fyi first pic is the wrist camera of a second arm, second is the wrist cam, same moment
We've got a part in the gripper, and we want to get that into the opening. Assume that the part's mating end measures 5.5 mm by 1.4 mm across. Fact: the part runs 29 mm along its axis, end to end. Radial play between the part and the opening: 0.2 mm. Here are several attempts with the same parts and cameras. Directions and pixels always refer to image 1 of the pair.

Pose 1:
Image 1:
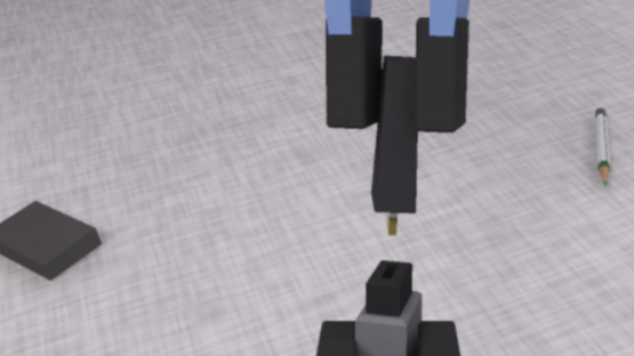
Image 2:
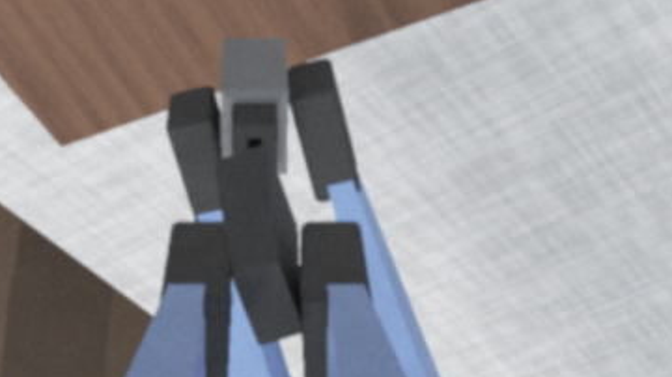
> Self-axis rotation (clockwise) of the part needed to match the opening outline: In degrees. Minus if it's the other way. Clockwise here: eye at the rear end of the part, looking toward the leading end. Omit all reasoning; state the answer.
+18
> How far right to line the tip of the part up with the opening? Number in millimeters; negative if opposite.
-0.3
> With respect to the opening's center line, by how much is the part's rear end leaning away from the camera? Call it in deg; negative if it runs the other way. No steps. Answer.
+3
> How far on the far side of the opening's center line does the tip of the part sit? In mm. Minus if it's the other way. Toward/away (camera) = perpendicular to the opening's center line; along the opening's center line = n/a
+1.2
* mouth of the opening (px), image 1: (389, 271)
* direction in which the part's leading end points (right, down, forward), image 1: [-0.05, 0.95, 0.29]

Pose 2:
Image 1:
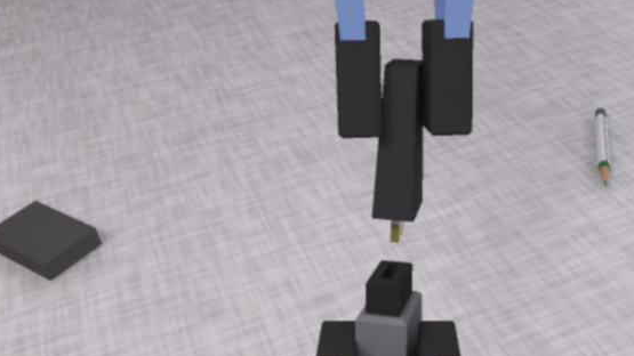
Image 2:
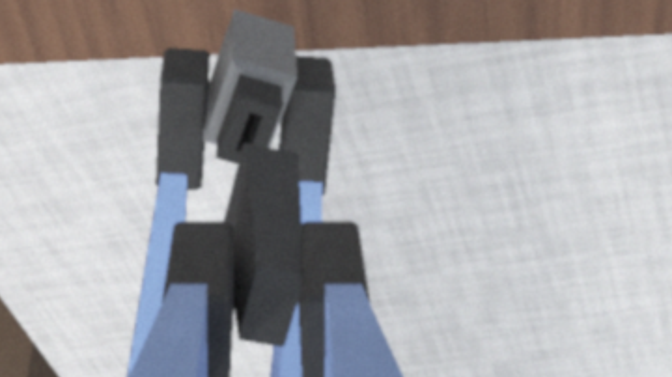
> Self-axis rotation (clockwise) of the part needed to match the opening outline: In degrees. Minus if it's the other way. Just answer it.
+5
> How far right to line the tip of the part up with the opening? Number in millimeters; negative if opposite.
-1.2
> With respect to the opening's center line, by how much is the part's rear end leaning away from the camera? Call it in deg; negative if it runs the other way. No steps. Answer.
+2
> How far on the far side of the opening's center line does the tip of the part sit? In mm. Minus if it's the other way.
-1.7
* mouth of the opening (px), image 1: (389, 271)
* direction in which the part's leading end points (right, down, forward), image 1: [-0.04, 0.95, 0.32]

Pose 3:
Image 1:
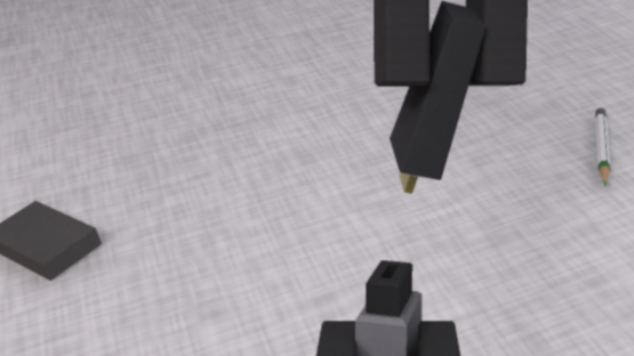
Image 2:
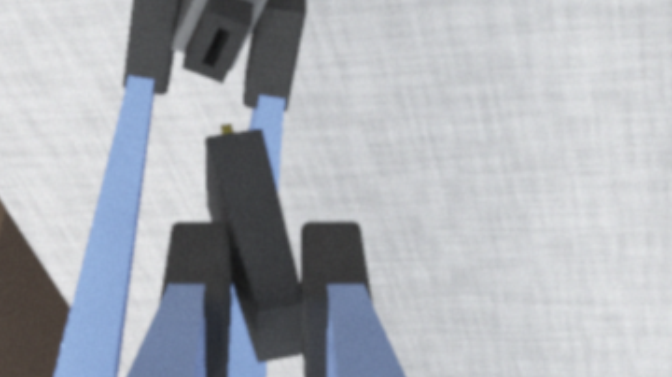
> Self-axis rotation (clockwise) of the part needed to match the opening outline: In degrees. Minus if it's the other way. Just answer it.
+23
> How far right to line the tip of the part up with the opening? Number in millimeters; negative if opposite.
-2.6
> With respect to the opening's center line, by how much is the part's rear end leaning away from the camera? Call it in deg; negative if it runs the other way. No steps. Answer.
-9
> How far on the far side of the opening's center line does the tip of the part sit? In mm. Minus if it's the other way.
-2.8
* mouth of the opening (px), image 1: (389, 271)
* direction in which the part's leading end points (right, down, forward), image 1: [-0.28, 0.83, 0.48]

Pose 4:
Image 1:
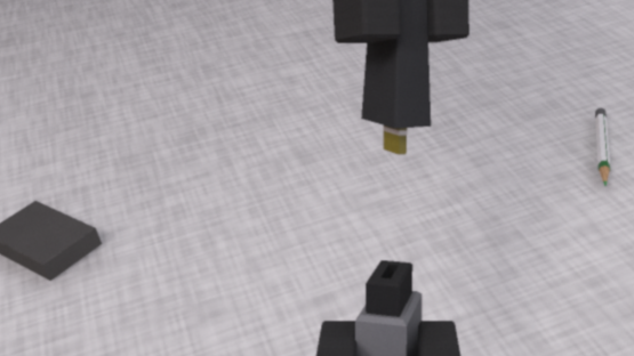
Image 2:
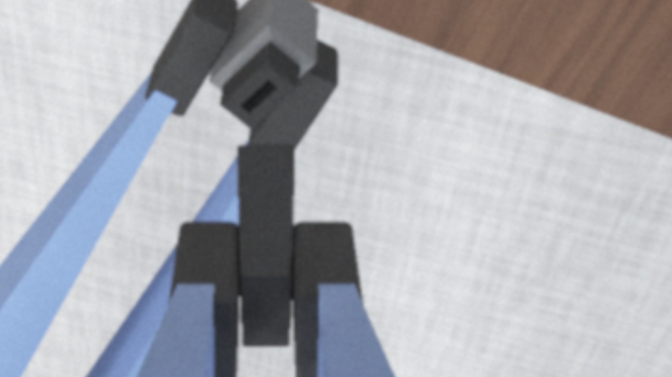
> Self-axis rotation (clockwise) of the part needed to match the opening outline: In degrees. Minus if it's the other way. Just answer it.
+42
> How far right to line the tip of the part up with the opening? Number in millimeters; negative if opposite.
-0.9
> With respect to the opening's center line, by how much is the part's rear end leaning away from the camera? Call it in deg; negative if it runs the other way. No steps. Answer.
+5
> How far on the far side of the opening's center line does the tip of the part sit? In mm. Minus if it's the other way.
+3.1
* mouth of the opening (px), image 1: (389, 271)
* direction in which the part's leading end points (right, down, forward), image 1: [-0.02, 0.96, 0.26]

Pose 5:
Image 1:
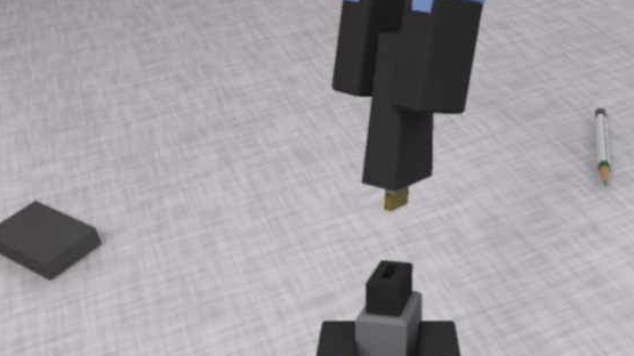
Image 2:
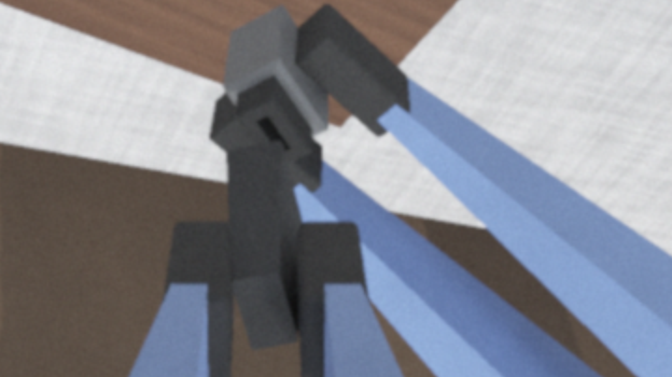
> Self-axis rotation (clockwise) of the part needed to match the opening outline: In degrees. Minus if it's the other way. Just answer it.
-19
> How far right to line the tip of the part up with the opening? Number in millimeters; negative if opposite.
-1.1
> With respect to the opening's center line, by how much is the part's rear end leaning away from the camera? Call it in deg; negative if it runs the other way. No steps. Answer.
0
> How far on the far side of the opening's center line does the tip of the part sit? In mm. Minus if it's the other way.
+1.9
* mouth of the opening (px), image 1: (389, 271)
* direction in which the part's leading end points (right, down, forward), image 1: [-0.06, 0.94, 0.35]
